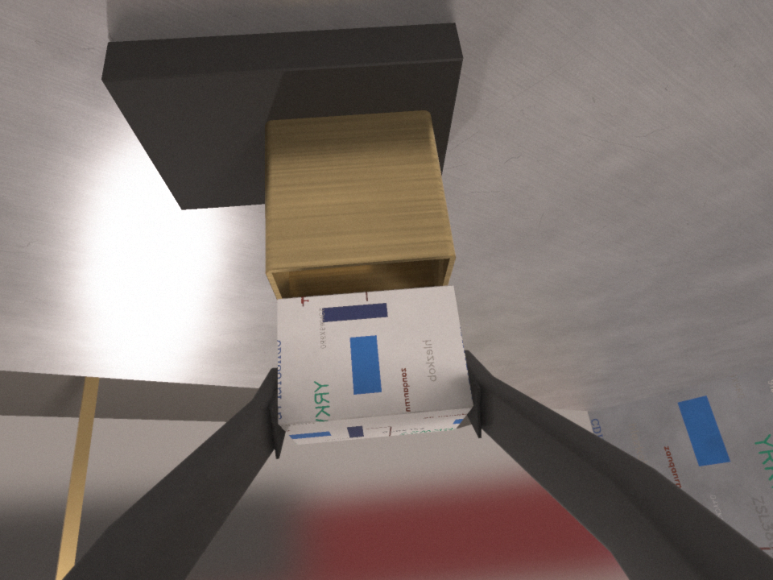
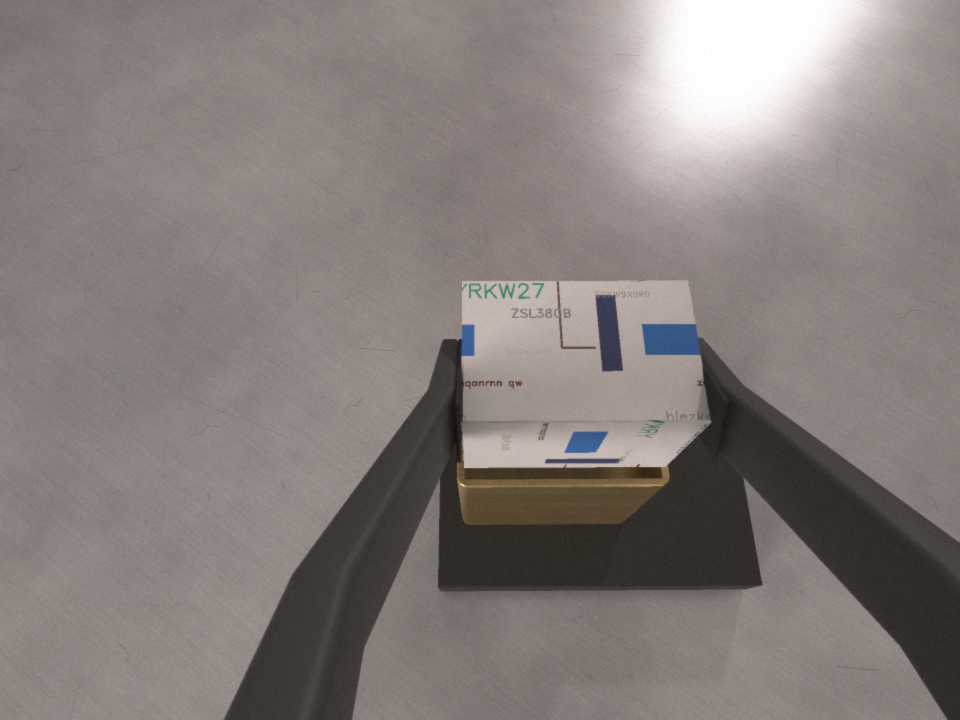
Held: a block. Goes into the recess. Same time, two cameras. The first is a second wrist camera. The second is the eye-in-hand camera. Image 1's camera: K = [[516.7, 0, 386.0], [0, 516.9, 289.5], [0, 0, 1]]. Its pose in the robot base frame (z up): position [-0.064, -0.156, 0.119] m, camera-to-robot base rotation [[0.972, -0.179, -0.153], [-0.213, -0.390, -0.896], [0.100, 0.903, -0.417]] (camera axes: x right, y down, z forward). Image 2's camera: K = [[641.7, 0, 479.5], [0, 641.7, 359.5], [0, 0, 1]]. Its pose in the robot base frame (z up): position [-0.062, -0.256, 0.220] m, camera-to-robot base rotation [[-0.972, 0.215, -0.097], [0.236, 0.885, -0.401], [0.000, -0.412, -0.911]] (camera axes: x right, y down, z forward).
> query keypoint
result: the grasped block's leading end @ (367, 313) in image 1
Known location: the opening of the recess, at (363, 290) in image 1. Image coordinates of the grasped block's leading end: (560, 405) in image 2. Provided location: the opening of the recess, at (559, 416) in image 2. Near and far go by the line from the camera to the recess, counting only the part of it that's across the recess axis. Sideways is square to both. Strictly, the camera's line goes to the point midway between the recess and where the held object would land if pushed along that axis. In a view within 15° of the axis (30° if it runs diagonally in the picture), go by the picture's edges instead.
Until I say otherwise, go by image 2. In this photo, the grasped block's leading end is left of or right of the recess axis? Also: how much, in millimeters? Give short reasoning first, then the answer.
Leading end at (560, 405), recess at (559, 416)
Gap along the axis ≈ 8.4 mm
Pushed straight in, it lands at (557, 415)
Its miss has a component of 2.2 px left
Scale that way ≈ 3.53 px/mm
Offset = 2.2 / 3.53 = 0.6 mm
Answer: left, 0.6 mm
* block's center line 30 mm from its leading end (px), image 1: (374, 404)
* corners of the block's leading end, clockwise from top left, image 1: (277, 298), (453, 284), (440, 325), (294, 338)
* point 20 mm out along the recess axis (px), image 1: (368, 347)
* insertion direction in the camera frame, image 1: [-0.10, -0.90, 0.42]
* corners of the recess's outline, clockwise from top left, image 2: (464, 358), (647, 357), (662, 478), (464, 479)
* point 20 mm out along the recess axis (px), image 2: (568, 390)
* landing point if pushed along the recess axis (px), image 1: (365, 290)
